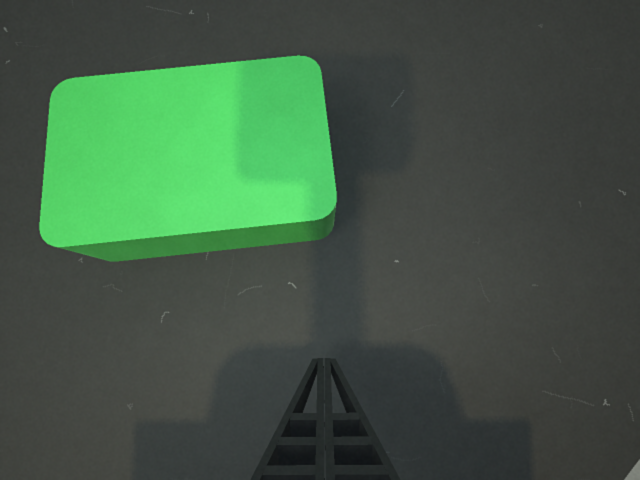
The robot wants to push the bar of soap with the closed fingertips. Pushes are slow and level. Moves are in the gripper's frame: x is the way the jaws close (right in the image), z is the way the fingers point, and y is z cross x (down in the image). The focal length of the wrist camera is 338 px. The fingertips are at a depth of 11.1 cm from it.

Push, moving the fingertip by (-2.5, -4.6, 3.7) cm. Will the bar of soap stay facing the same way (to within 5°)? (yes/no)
no
